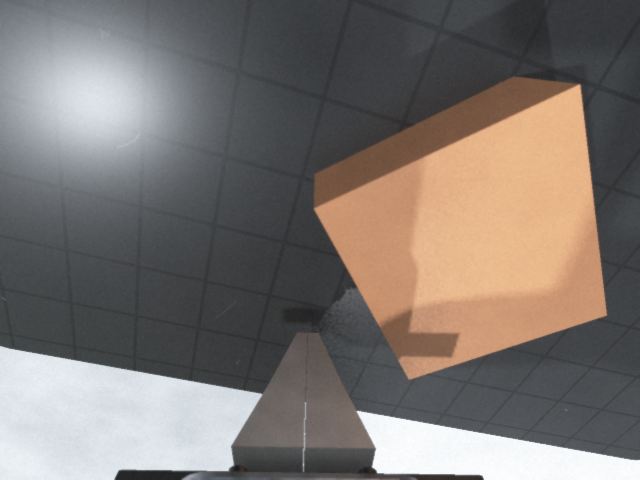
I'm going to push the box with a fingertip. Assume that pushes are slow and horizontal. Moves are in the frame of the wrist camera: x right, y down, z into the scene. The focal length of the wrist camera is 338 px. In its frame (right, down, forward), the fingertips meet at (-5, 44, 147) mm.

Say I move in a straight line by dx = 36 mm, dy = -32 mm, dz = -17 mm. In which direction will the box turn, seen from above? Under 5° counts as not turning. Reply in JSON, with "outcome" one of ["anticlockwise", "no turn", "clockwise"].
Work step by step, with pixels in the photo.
The push goes from (307, 340) to (400, 269).
In the photo, it goes mostly right.
The center of mass is at (456, 242). Projected to the push's height, it's at (450, 234).
The push's line passes through the center of mass.
Pushing right, through the center of mass, slides it with almost no turn.
Answer: {"outcome": "no turn"}

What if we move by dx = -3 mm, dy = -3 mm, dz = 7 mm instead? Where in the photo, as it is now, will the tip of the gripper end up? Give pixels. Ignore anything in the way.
(300, 329)

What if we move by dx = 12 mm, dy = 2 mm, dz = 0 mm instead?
(335, 345)

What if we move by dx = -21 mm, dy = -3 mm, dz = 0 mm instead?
(259, 333)
